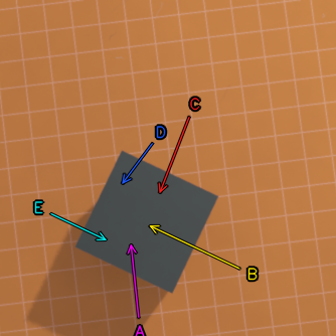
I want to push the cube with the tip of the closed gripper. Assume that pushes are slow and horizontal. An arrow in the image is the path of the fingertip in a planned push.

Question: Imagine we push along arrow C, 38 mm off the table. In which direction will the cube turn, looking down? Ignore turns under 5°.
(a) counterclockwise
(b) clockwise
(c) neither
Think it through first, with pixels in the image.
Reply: The push goes from [189, 116] to [160, 192].
In the image, it goes mostly down.
The center of mass is at [148, 225].
The push's line passes through the center of mass.
Pushing down, through the center of mass, slides it with almost no turn.
Answer: c
